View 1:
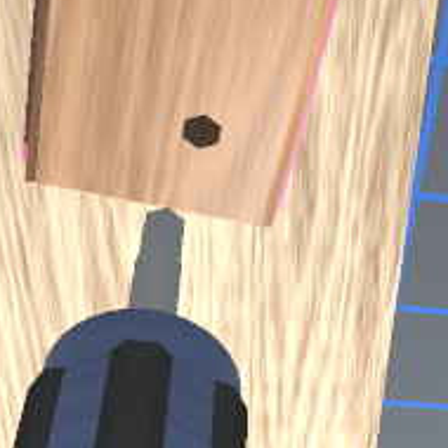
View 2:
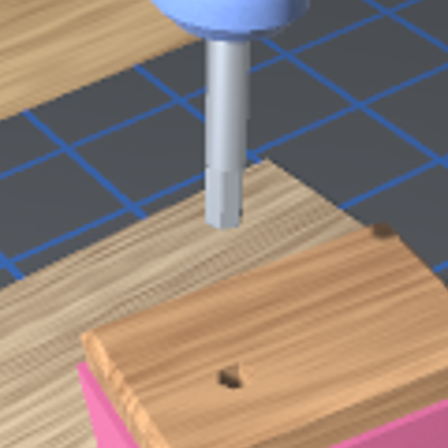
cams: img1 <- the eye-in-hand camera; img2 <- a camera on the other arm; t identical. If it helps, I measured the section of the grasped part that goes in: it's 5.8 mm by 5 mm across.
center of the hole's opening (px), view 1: x=201, y=131
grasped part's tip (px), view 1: x=163, y=224
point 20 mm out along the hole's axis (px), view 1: x=189, y=218
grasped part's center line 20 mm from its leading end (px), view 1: x=152, y=311
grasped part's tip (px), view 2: x=223, y=221
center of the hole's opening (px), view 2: x=235, y=376
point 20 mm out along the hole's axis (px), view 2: x=218, y=274
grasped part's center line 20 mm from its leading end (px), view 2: x=227, y=96
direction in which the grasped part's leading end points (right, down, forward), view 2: [-0.08, 0.75, 0.66]
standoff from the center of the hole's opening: 26.1 mm
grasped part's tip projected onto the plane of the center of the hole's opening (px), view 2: x=245, y=357
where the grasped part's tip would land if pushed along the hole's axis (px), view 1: x=182, y=109
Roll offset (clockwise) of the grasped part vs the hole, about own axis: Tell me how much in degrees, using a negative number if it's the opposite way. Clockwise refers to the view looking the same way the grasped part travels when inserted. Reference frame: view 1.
2
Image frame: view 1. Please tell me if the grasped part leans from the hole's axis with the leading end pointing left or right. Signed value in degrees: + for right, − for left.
-1
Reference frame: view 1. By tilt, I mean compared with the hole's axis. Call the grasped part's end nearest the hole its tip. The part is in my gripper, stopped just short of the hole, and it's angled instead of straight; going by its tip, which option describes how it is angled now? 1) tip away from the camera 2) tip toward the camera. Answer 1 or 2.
1
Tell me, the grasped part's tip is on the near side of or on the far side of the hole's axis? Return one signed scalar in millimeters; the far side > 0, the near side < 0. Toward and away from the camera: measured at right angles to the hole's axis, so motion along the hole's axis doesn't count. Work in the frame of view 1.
-3.4
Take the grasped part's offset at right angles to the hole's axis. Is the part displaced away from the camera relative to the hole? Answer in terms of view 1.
No
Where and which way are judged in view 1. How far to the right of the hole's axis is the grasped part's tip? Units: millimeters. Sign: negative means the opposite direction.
-3.3
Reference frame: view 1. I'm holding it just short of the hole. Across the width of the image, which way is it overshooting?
To the left.
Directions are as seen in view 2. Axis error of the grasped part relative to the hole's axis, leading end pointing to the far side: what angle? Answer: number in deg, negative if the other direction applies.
-3
